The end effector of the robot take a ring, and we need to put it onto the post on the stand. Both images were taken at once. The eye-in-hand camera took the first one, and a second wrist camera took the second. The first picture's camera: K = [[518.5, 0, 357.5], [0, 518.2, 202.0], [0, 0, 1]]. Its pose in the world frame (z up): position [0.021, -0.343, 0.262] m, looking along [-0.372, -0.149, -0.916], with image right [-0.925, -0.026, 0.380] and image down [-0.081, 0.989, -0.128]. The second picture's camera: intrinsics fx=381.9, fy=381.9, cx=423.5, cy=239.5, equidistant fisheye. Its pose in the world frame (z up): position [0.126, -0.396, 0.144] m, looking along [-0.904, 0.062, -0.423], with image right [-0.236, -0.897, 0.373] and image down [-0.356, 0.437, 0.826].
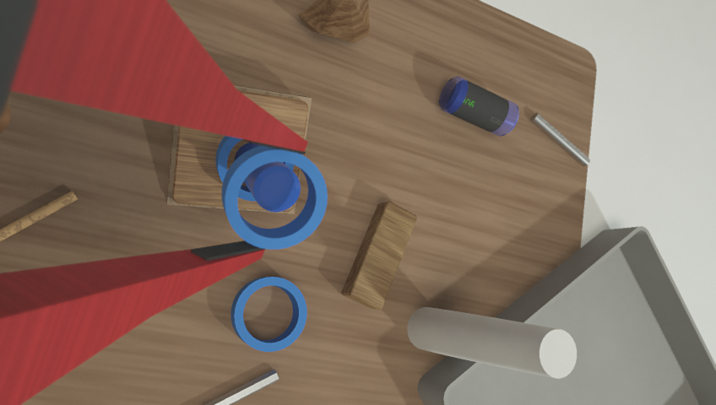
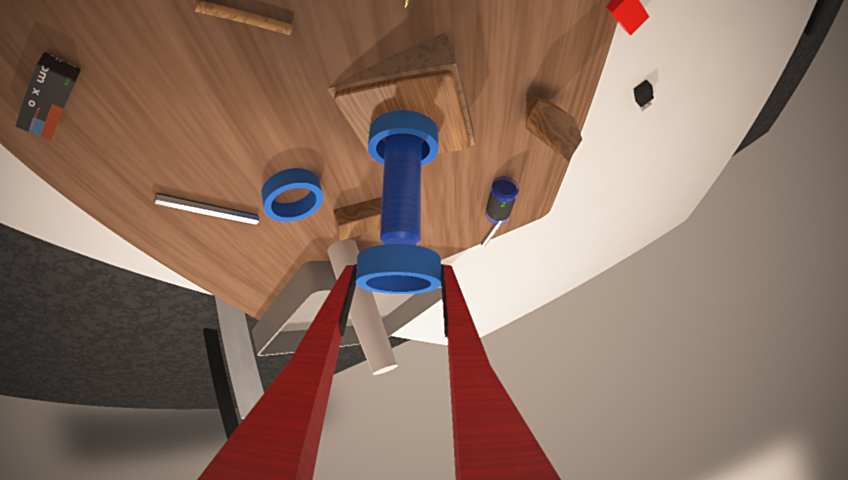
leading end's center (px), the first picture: (271, 192)
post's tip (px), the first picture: (278, 190)
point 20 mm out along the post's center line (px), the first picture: (290, 204)
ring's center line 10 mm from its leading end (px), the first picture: (277, 199)
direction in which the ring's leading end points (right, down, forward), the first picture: [-0.34, -0.26, 0.90]
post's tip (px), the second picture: (400, 243)
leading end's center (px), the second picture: (398, 258)
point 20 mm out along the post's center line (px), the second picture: (399, 287)
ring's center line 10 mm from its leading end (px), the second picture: (398, 281)
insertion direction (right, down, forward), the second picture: [0.00, -0.93, 0.37]
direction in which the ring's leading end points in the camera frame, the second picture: [0.00, -0.93, 0.37]
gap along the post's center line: 8 mm
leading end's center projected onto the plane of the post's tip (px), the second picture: (399, 239)
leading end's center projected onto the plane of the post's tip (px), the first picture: (267, 187)

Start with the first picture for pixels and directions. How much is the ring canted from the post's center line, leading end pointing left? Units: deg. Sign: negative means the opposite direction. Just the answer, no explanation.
0

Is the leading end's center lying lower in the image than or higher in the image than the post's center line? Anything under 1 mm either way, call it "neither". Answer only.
higher

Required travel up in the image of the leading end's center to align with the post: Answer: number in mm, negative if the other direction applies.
-2
